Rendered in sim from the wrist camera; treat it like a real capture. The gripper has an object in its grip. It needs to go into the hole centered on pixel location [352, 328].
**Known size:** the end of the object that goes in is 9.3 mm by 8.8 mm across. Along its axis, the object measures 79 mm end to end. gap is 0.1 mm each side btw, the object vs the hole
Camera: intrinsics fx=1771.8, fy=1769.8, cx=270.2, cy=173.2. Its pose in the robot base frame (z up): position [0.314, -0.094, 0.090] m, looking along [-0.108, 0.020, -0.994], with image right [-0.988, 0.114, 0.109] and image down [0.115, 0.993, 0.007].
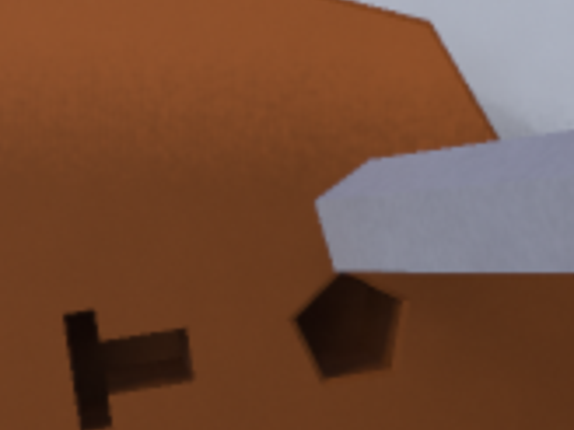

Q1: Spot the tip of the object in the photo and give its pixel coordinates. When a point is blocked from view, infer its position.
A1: [366, 221]

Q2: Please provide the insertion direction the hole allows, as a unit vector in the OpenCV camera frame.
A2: [-0.11, -0.01, 0.99]

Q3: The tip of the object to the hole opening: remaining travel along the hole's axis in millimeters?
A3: Hard to tell from nearly end-on: about 2 to 18 mm. A side view would settle it.

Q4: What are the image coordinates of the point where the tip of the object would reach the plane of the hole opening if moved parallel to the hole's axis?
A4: [340, 216]

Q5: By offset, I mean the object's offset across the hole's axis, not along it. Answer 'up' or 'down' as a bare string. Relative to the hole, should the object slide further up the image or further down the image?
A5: down

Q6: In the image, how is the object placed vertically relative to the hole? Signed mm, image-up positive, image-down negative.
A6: +9.8 mm

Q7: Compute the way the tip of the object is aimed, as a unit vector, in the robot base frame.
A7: [0.23, 0.03, -0.97]

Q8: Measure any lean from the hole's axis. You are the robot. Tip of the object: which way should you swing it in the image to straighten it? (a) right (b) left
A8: a

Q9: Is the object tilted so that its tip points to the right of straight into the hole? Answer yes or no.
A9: no

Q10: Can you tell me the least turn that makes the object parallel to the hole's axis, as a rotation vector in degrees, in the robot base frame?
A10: [-2, 13, 0]

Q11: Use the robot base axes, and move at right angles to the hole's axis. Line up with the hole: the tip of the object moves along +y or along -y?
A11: +y

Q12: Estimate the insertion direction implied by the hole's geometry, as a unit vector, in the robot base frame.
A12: [0.00, 0.00, -1.00]

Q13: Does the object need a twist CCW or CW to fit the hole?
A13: It needs a 10.0° twist CCW.

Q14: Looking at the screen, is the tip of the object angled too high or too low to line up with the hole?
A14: Too low

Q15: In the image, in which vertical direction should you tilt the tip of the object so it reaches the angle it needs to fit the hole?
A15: Up
